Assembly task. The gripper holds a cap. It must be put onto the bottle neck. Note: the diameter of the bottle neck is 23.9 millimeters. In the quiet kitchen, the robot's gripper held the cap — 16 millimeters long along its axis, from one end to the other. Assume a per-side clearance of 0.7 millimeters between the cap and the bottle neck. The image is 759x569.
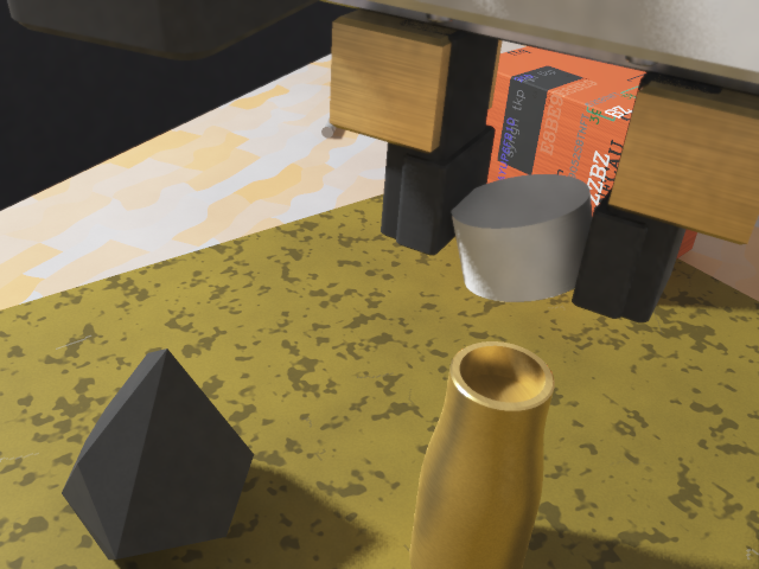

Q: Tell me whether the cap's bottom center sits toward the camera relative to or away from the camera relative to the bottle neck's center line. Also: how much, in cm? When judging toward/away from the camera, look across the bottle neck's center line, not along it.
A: away, 0.38 cm
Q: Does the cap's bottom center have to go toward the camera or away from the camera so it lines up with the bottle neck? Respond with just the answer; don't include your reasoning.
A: toward
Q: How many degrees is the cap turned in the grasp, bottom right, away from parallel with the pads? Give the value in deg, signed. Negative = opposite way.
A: 18
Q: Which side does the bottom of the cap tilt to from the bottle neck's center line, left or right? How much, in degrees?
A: right, 17°
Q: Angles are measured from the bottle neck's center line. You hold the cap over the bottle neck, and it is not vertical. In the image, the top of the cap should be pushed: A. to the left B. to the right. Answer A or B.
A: B
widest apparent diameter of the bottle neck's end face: 102 px
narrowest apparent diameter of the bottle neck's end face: 64 px
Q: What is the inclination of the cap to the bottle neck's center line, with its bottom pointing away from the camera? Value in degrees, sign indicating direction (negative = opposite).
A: -4
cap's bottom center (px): [529, 270]
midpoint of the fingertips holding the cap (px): [522, 252]
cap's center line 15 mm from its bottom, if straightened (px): [542, 208]
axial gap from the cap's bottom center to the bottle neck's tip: 2.60 cm
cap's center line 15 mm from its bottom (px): [520, 205]
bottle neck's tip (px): [502, 372]
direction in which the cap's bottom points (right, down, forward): [0.21, 0.88, 0.43]
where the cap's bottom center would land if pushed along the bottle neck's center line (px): [510, 363]
